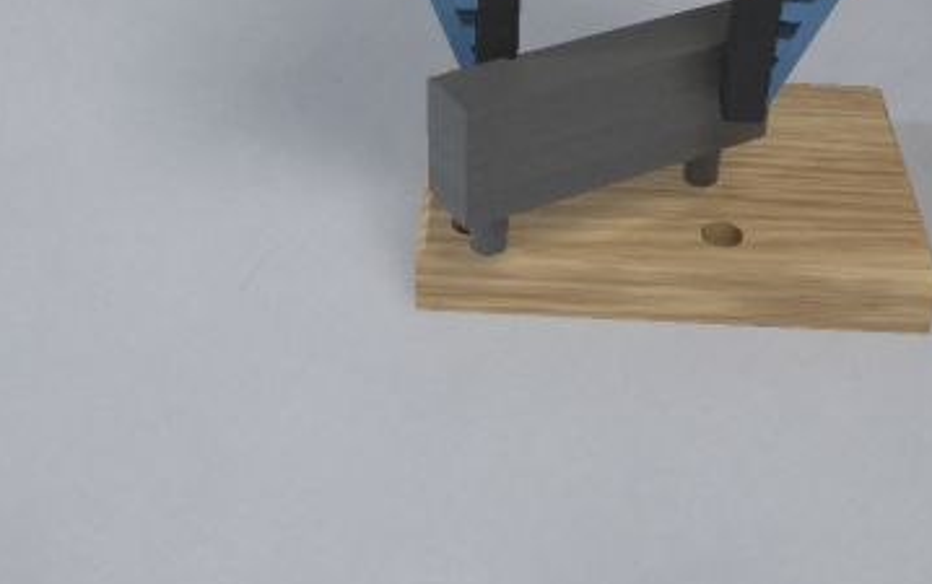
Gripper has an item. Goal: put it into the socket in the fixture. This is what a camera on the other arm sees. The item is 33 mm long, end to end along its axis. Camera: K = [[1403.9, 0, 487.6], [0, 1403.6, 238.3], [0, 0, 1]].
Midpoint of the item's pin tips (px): (598, 212)
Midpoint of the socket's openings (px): (597, 228)
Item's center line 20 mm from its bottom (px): (605, 119)
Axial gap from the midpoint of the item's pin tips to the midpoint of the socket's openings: 3.3 mm
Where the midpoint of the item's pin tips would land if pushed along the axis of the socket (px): (596, 226)
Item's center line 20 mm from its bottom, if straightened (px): (606, 121)

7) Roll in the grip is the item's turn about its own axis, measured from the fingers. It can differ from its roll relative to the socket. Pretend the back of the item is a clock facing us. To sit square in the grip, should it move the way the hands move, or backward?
It should move the way the hands move, 31.6°.

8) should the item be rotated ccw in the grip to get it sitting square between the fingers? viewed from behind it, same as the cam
no

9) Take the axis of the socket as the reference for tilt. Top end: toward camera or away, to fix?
toward

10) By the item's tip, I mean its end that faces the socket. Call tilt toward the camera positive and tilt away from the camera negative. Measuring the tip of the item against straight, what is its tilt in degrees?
+2.0°

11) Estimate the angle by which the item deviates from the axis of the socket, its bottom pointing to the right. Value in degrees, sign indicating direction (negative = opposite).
0.8

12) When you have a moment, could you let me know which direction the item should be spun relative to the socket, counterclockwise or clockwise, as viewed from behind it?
Clockwise

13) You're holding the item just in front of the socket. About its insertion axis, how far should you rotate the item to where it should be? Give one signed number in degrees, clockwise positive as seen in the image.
+31.6°
